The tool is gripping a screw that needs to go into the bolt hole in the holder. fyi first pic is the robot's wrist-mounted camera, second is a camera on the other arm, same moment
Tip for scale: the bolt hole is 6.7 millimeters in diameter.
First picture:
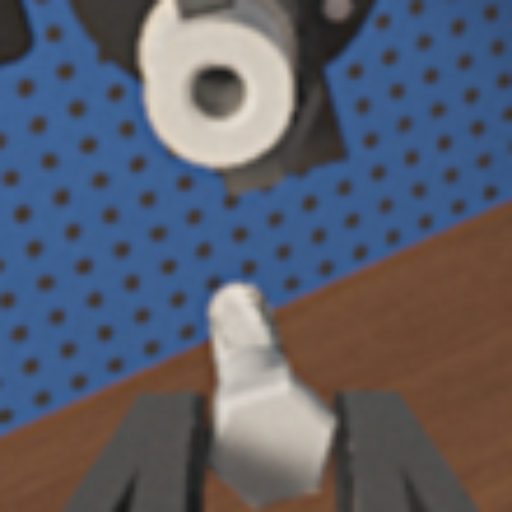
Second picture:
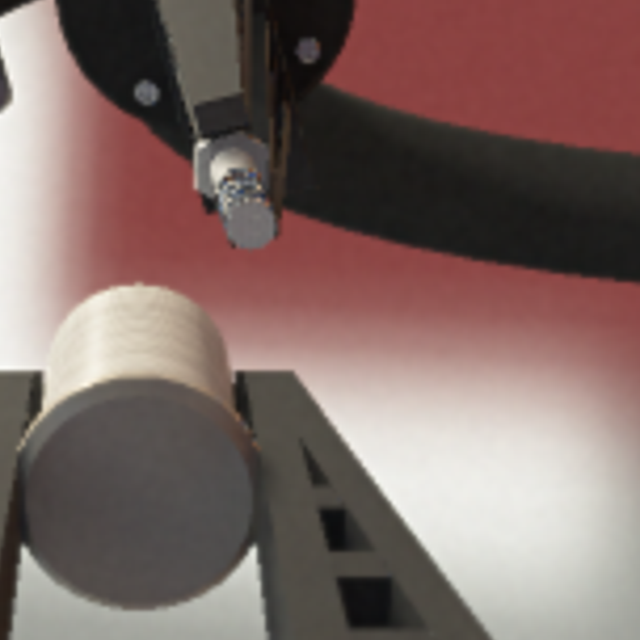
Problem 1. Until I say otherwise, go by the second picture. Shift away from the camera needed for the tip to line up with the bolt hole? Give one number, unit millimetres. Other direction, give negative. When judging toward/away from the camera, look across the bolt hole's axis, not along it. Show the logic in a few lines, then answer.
The second picture: tip at (251, 225), bolt hole at (138, 371)
The first picture: tip at (240, 313), bolt hole at (219, 94)
Let g be the gap along the axis, d the offset away from the second picture's camera, and s the offset to the right in the second picture
s ≈ 12.9 mm
In the second picture it looks 16.4 mm out along the axis: 0.38 g - 0.92 d + 0.1 s = 16.4
In the first picture it looks 1.8 mm across the axis (right is positive): 0.99 d + 0.16 s = 1.8
Solving: g = 39.1 mm, d = -0.3 mm
Answer: 0.3

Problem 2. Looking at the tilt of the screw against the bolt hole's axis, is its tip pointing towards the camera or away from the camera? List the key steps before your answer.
Tip at (251, 225)
30 mm back along its center line: (233, 170)
If it were straight, that would be at (236, 156)
The difference has a component of 13.9 px away from the camera
At about 7.34 px/mm, that's 13.9 / 7.34 = 1.9 mm
Its rear end leans asin(1.9 / 30) = 4° that way, so its tip points towards the camera
Answer: towards
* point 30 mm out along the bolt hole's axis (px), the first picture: (220, 160)
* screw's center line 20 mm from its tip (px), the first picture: (257, 384)
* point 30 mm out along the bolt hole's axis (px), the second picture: (138, 264)
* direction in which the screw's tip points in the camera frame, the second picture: [0.01, 0.17, -0.99]
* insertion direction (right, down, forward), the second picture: [0.00, 0.23, -0.97]
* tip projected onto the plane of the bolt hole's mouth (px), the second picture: (279, 354)
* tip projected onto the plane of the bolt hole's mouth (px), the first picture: (236, 201)

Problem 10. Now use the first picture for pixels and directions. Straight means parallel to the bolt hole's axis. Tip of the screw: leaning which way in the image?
Left
